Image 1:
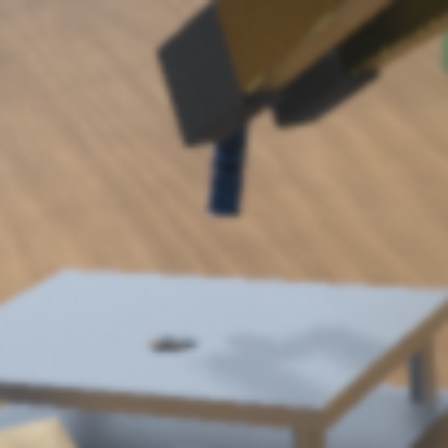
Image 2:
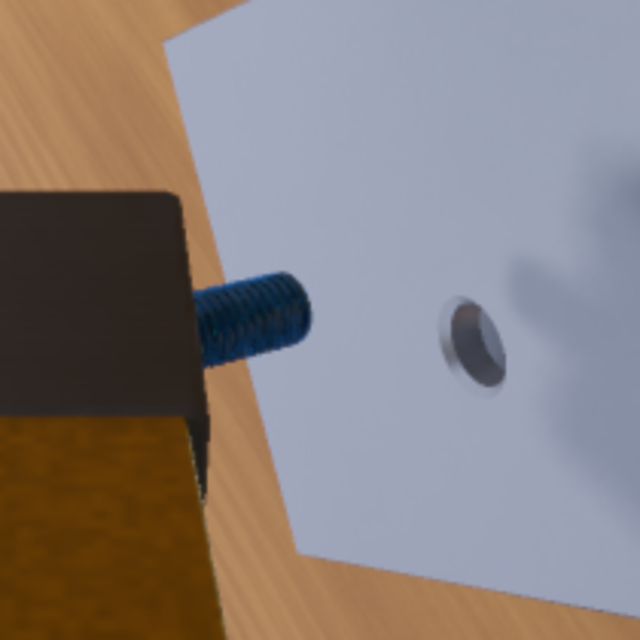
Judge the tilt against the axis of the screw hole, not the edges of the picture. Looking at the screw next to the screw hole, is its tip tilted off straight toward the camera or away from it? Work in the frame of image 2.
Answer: Its tip is tilted off away from the camera.
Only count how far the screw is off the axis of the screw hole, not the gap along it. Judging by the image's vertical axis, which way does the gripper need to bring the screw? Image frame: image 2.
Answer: Down
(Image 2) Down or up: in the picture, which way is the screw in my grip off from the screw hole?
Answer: up
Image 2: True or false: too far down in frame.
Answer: False
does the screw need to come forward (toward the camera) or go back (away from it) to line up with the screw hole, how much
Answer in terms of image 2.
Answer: back, 8.0 mm
